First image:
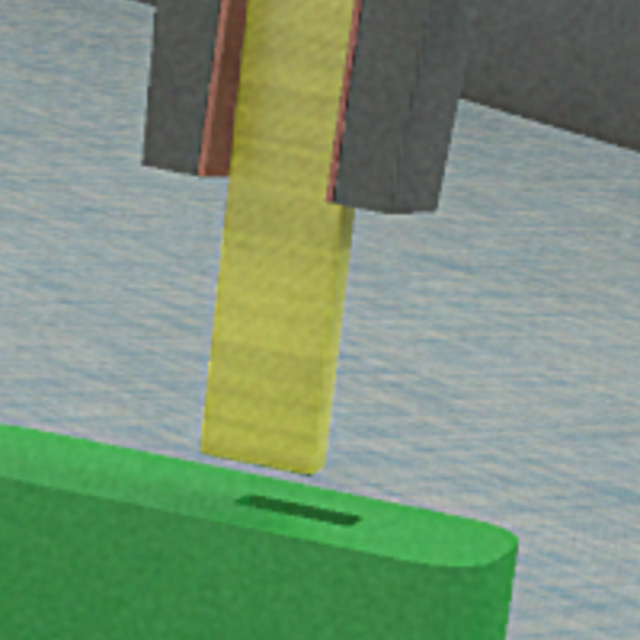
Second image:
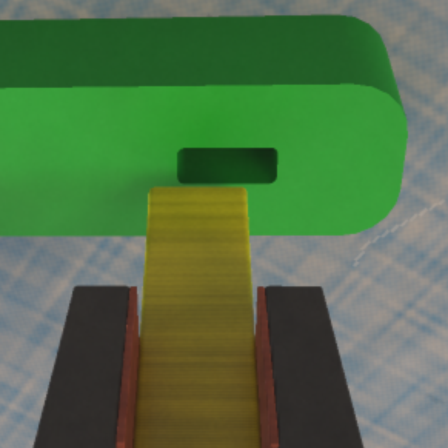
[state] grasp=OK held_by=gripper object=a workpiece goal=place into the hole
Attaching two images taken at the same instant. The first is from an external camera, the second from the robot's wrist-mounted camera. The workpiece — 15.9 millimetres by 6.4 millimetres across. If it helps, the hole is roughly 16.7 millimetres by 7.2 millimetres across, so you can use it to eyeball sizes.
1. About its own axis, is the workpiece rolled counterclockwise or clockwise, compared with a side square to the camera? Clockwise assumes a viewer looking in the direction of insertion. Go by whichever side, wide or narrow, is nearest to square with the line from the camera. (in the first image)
clockwise
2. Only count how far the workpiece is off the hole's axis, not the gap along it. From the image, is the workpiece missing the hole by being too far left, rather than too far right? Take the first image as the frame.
Yes
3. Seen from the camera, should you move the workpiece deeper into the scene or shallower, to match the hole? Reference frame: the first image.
Deeper
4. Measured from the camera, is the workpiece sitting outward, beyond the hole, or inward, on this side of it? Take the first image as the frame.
Inward
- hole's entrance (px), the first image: [298, 510]
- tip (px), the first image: [262, 461]
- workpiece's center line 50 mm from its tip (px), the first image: [304, 83]
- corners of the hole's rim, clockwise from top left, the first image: [230, 502], [248, 493], [366, 517], [350, 527]
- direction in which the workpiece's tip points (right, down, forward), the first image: [-0.16, 0.93, 0.32]
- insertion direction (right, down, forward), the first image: [-0.16, 0.93, 0.32]
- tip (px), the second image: [197, 201]
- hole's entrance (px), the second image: [227, 166]
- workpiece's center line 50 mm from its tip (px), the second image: [196, 421]
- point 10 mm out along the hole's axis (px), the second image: [228, 199]
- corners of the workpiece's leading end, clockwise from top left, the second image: [148, 186], [246, 185], [245, 217], [149, 217]
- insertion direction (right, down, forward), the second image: [0.07, -0.61, 0.79]
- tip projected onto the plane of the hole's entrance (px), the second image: [197, 181]
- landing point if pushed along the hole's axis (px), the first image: [256, 507]
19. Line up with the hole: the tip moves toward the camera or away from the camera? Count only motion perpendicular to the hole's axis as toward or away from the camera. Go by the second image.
toward
